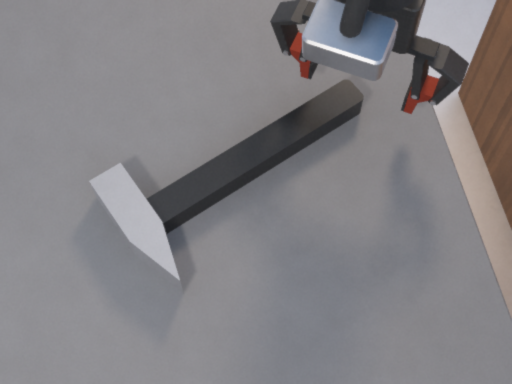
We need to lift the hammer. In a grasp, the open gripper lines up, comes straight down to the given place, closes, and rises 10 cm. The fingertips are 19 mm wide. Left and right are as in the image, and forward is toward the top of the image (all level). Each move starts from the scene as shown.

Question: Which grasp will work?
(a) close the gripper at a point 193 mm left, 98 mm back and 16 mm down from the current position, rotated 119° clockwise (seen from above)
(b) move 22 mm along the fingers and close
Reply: (a)

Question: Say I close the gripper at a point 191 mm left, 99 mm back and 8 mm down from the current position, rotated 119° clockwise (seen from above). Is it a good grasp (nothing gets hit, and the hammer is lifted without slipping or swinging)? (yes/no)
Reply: yes
